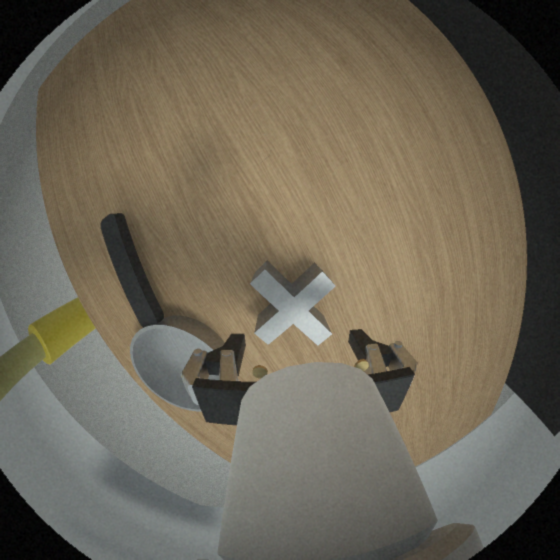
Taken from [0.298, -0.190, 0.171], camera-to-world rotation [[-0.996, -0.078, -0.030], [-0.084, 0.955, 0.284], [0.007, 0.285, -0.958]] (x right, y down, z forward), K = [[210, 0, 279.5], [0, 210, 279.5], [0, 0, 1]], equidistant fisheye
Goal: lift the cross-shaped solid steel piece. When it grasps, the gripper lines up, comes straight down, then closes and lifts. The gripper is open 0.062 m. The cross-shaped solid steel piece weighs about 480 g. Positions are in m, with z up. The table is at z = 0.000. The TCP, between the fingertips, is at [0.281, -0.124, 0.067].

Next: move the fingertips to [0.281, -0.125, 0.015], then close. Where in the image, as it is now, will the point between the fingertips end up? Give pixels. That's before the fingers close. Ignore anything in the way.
[293, 302]

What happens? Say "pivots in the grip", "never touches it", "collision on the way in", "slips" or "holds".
holds

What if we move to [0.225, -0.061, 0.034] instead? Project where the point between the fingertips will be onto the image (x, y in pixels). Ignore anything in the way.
[347, 377]

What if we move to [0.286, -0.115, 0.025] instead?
[286, 319]
